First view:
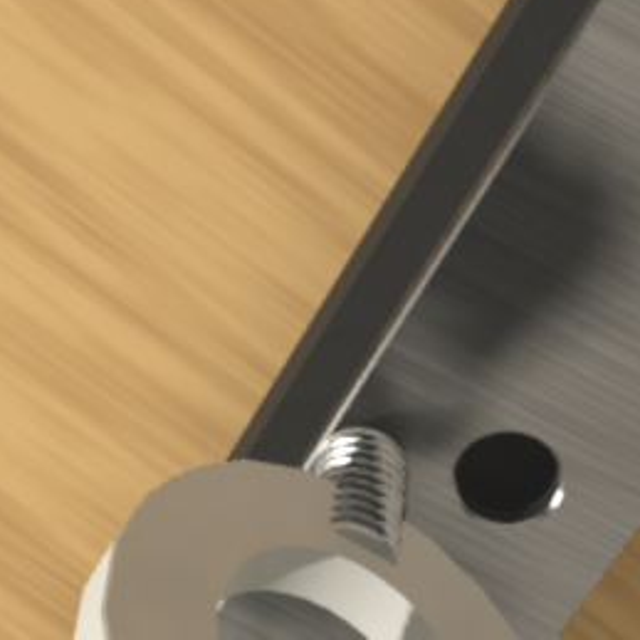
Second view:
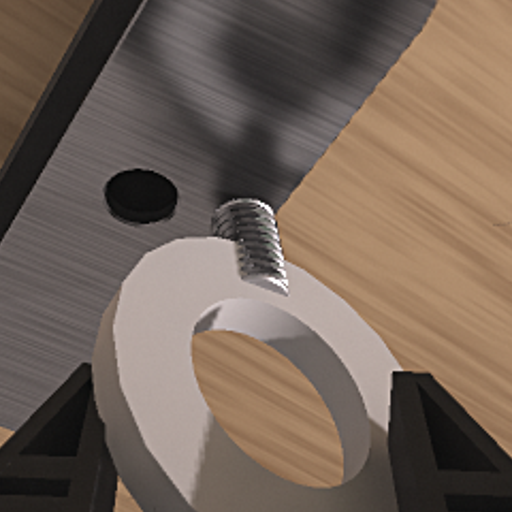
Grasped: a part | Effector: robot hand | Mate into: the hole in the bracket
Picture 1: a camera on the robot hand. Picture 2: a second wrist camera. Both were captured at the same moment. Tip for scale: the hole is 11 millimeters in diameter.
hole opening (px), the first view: [507, 480]
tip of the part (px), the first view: [362, 465]
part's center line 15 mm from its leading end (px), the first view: [347, 567]
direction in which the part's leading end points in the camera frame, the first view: [0.17, -0.32, 0.93]
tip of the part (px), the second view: [243, 222]
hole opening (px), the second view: [140, 198]
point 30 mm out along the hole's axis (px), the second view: [114, 382]
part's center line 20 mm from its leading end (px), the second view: [259, 333]
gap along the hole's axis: 2 mm
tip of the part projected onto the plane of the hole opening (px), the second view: [243, 213]
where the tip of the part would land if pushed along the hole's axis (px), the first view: [362, 456]
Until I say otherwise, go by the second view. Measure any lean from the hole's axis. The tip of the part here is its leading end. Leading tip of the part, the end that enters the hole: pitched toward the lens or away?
Away
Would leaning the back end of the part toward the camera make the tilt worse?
Yes
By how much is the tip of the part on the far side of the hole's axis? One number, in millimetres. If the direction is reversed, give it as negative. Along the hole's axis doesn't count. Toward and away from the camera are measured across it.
1
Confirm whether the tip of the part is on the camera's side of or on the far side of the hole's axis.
far side
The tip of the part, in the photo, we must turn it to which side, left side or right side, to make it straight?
right
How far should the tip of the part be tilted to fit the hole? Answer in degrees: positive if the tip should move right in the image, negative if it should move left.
+6°
